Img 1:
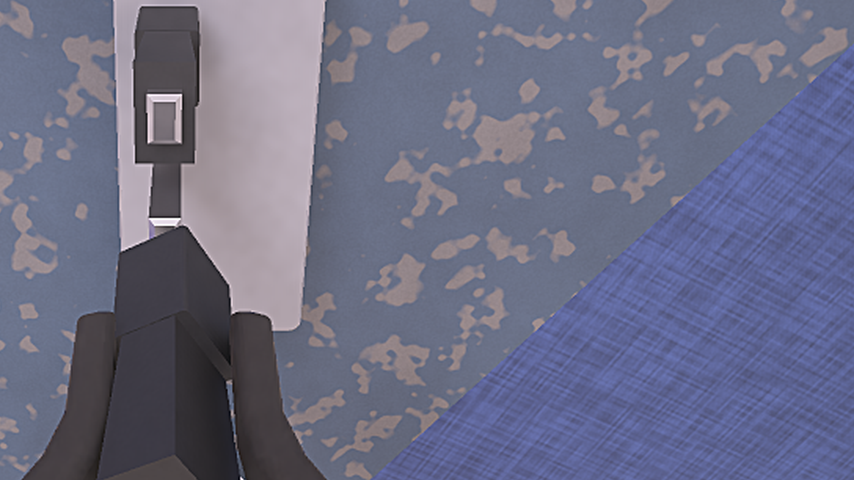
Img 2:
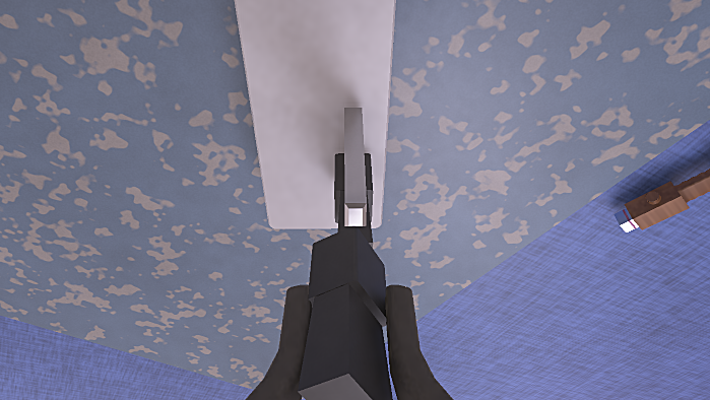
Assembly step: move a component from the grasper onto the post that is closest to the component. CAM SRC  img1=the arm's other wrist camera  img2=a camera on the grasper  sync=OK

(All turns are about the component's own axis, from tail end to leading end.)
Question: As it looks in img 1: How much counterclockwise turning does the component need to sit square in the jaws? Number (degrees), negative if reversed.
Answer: -29
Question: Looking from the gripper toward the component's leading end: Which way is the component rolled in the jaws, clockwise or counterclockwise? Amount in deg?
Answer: counterclockwise, 29 degrees
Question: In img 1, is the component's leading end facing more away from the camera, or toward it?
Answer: away
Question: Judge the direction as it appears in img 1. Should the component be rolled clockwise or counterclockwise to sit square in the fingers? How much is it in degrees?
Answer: clockwise, 29 degrees
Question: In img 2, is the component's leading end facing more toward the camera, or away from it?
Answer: away
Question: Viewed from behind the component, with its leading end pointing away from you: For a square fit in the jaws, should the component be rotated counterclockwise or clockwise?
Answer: clockwise
